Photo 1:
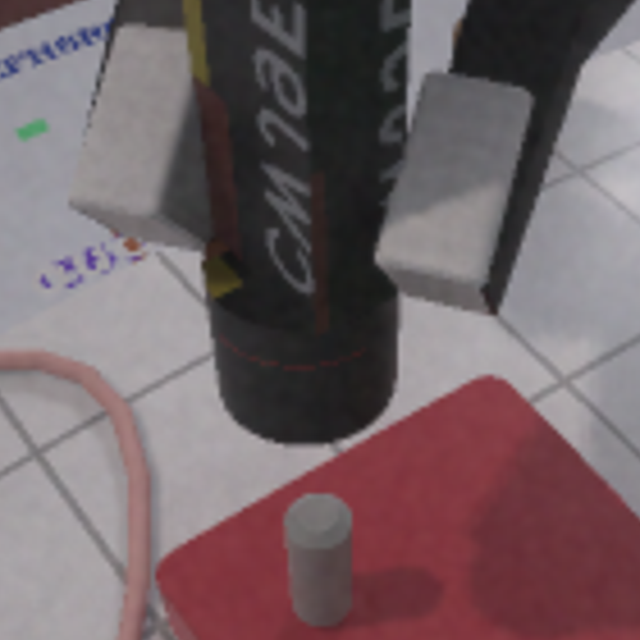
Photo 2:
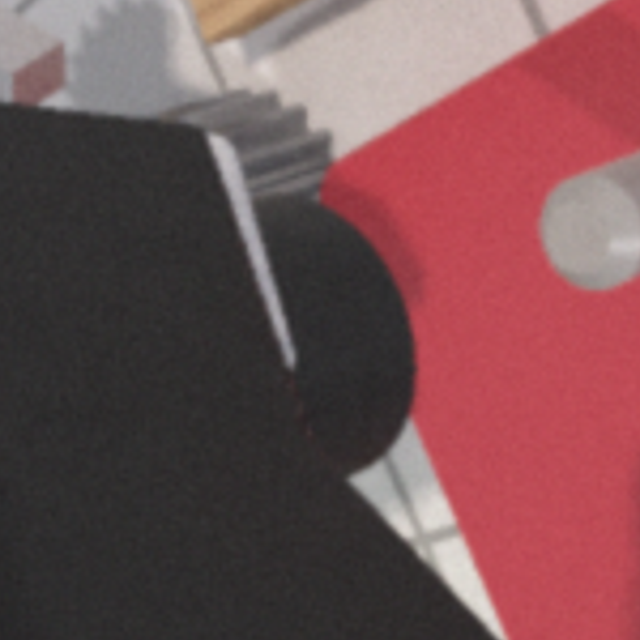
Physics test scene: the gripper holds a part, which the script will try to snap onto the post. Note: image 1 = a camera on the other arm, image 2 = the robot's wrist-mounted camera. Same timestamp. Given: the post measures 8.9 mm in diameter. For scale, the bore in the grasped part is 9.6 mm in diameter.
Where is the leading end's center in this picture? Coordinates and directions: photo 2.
(298, 337)

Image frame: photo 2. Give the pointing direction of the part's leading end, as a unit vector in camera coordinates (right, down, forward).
[0.77, -0.34, 0.54]

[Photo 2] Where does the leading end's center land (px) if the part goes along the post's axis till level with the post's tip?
(563, 229)

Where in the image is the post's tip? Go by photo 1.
(317, 513)

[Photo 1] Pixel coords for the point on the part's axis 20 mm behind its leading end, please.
(300, 244)

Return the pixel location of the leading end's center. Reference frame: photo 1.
(307, 378)

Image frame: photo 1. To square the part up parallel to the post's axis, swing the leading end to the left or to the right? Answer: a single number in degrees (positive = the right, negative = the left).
0

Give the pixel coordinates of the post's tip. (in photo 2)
(577, 238)

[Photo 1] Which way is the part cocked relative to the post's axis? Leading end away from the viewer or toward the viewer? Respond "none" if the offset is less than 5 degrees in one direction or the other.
none

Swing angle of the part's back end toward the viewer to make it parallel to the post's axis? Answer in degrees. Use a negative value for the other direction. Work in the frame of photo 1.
+1

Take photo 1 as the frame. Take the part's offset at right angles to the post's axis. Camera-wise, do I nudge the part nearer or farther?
farther

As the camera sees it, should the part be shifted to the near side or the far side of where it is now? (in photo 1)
the far side

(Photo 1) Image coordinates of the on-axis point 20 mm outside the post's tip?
(313, 420)

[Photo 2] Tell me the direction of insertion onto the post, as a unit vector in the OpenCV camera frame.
[0.78, -0.34, 0.53]

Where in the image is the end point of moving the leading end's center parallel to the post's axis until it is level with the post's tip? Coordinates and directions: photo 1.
(314, 521)

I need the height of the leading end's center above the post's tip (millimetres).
29.3

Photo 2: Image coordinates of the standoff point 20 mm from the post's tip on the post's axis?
(405, 310)
